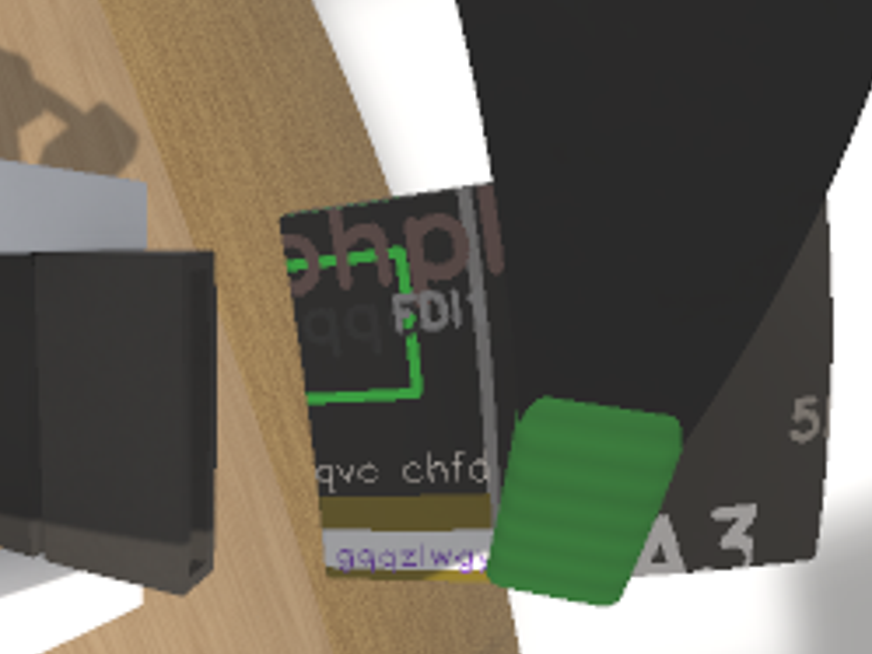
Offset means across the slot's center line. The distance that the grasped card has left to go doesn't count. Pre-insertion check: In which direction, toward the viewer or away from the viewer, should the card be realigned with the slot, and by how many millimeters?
Away from the viewer, 9.6 mm

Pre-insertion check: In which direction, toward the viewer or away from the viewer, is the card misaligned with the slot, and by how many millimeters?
Toward the viewer, 9.6 mm

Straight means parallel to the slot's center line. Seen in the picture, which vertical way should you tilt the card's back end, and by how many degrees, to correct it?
Down, 6.6°

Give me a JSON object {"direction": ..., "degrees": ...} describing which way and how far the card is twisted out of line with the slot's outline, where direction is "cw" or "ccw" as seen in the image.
{"direction": "ccw", "degrees": 6.2}

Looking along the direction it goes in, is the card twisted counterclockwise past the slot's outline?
Yes.

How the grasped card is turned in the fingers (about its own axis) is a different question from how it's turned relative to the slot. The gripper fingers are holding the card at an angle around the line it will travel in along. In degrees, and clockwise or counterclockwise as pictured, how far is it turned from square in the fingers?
21.9 degrees, clockwise

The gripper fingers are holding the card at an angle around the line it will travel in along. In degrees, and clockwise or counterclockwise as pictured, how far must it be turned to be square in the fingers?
21.9 degrees, counterclockwise

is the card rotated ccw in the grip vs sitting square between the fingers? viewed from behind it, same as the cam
no

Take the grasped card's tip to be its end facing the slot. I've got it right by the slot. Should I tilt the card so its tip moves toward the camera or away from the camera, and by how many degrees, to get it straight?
Tip toward the camera, 2.1°

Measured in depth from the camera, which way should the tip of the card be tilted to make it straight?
Toward the camera

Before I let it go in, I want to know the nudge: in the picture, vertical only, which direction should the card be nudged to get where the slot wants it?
Down

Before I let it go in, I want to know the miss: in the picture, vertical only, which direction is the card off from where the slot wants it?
Up
